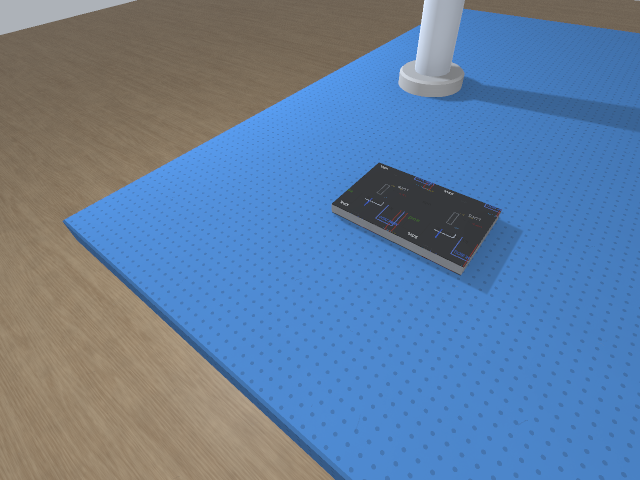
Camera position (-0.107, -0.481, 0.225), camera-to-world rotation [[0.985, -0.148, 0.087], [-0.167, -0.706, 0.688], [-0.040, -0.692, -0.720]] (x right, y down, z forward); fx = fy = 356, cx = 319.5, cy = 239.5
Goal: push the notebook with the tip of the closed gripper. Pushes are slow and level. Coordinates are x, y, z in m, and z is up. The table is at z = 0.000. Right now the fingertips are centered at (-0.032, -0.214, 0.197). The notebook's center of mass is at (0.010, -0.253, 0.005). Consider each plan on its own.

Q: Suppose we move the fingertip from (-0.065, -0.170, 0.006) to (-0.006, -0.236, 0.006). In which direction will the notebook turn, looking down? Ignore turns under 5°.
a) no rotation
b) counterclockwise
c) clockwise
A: a

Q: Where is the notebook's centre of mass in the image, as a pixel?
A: (414, 210)

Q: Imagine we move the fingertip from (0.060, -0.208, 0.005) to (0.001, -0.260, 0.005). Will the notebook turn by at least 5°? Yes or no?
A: No

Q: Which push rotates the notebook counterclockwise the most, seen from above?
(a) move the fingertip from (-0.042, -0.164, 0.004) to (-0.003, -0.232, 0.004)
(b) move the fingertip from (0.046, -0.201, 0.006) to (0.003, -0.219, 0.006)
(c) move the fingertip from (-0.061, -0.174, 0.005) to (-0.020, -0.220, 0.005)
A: (b)

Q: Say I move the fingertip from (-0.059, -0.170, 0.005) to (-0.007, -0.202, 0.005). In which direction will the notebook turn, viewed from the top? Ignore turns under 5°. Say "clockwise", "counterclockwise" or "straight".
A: clockwise

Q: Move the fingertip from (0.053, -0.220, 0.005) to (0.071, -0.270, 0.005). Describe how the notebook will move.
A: It slides, and turns clockwise by about 10° (seen from above).

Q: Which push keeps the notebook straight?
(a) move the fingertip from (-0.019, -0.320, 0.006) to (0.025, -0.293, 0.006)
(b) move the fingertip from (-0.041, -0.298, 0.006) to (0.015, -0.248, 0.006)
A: (b)

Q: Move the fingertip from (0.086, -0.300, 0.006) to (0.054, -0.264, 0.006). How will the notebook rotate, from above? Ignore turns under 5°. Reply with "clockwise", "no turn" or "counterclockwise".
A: counterclockwise

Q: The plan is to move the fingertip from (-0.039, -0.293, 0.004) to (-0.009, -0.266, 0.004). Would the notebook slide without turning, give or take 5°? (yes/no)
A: yes

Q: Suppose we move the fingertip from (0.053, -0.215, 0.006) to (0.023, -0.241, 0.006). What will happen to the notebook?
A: It slides along with almost no turn.
